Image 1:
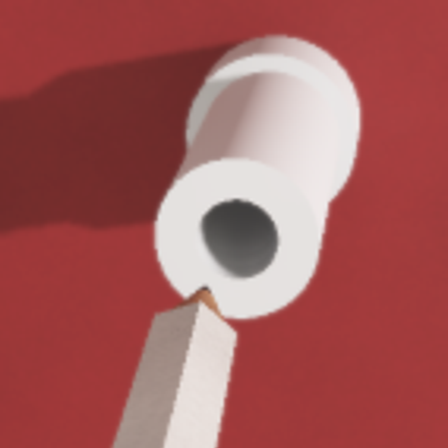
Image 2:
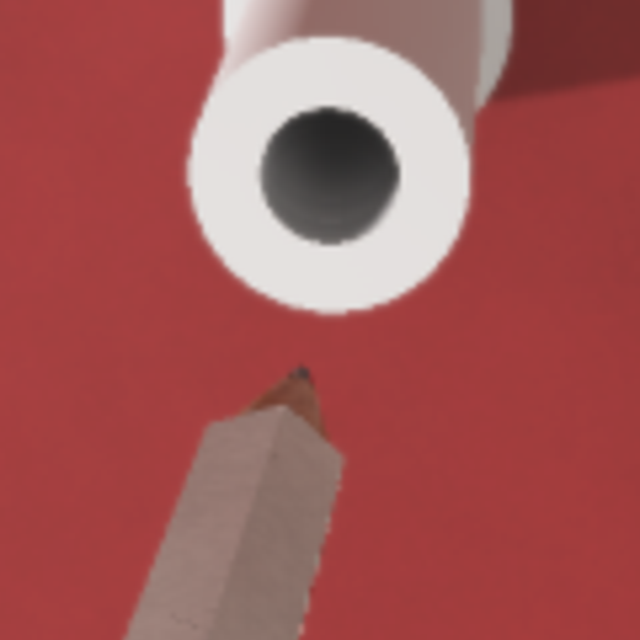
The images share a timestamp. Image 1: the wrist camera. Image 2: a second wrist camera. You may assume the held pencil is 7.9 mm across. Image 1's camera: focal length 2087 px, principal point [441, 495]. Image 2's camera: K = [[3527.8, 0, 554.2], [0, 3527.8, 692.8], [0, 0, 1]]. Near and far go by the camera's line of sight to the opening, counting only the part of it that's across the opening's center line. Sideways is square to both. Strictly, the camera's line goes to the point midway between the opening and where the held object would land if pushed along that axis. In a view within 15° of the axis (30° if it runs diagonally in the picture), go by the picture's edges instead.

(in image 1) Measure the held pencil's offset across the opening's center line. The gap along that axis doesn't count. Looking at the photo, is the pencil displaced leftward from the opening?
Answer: Yes

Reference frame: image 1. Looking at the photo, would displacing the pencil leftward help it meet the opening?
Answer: No

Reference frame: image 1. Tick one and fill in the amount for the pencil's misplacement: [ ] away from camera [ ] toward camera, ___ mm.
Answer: Toward camera, 3 mm

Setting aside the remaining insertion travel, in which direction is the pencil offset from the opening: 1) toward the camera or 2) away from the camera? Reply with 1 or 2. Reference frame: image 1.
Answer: 1

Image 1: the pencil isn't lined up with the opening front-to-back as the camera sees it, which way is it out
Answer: forward, toward the camera

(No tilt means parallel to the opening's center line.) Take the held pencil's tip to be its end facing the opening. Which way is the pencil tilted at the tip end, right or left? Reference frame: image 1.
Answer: Left

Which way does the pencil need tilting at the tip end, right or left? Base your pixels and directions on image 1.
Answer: Right

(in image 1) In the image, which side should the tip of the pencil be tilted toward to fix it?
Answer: Right
